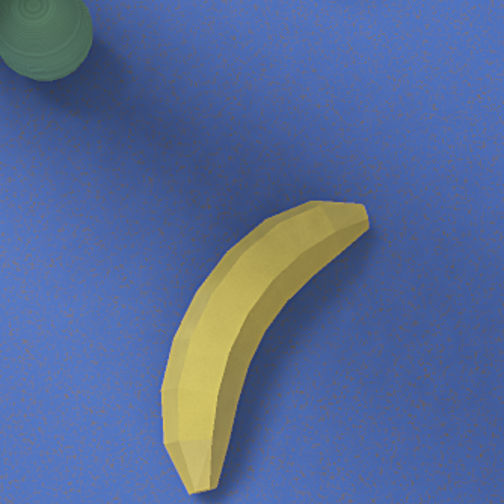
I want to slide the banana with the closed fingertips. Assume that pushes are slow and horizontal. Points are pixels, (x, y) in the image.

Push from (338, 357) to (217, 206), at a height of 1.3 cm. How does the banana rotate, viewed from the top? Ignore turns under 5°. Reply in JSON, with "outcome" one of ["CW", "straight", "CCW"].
{"outcome": "CCW"}
